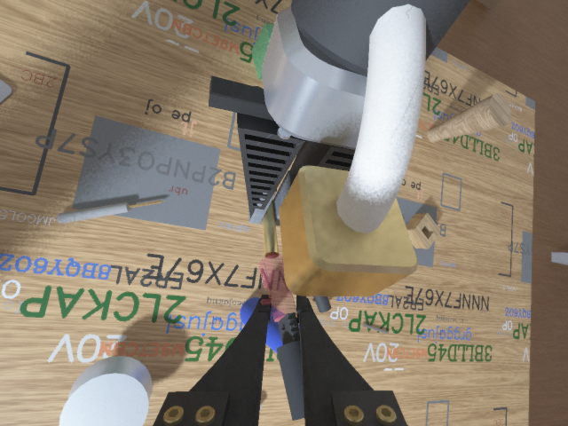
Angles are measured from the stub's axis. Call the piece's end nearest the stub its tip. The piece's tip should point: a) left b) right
b
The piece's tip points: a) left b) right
a
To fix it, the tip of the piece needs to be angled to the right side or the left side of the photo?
It needs to be angled to the right side.
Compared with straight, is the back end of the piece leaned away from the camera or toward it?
Away from the camera
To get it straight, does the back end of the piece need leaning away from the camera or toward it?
Toward the camera
